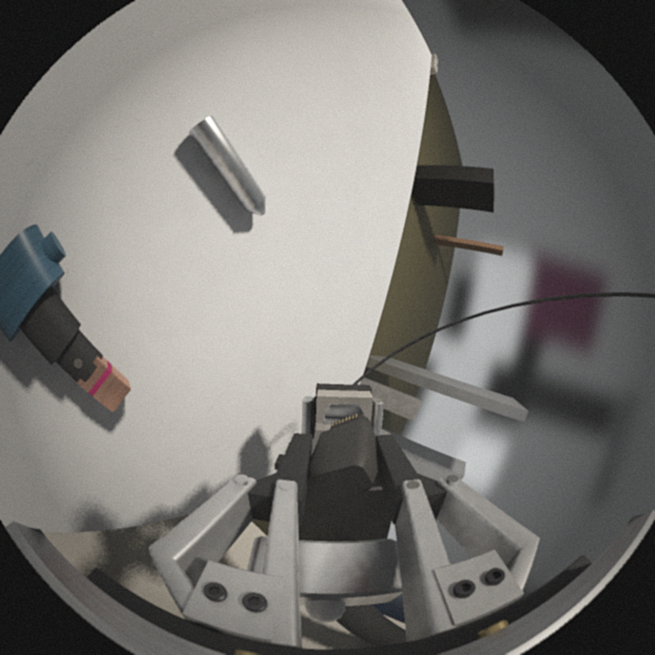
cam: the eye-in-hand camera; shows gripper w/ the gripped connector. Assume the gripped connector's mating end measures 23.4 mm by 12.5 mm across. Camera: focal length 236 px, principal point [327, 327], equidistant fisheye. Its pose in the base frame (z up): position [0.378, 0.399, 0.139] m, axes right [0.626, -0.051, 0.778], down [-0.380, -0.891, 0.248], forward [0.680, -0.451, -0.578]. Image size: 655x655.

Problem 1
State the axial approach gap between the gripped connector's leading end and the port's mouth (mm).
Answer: 17.4
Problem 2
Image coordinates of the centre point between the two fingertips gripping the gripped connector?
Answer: [343, 446]
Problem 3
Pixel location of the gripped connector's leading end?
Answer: [349, 426]
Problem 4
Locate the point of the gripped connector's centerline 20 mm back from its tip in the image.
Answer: [346, 447]
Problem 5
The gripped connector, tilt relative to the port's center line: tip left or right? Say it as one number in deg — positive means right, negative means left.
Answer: 9
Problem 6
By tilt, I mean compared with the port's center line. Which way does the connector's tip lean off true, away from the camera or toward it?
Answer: Toward
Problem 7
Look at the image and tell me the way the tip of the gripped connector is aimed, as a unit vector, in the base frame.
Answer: [0.81, -0.35, -0.47]
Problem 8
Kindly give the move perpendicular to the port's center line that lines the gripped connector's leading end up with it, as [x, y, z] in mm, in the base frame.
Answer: [-1.3, 0.2, -1.8]
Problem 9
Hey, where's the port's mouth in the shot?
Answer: [344, 414]
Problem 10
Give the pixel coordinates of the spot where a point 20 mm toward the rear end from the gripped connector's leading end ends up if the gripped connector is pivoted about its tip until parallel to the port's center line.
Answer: [352, 445]
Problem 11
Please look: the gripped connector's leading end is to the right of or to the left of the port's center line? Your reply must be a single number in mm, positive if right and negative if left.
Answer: 2.2
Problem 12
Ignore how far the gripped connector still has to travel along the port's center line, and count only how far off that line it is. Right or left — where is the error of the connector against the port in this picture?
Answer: Right
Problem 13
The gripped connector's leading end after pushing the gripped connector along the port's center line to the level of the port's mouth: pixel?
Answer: [347, 414]
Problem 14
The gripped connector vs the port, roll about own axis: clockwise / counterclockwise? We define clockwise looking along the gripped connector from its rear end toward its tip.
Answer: Counterclockwise
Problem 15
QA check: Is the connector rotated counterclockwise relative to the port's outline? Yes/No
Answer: Yes
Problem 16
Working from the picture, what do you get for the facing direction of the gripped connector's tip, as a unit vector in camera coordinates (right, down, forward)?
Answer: [0.16, -0.11, 0.98]
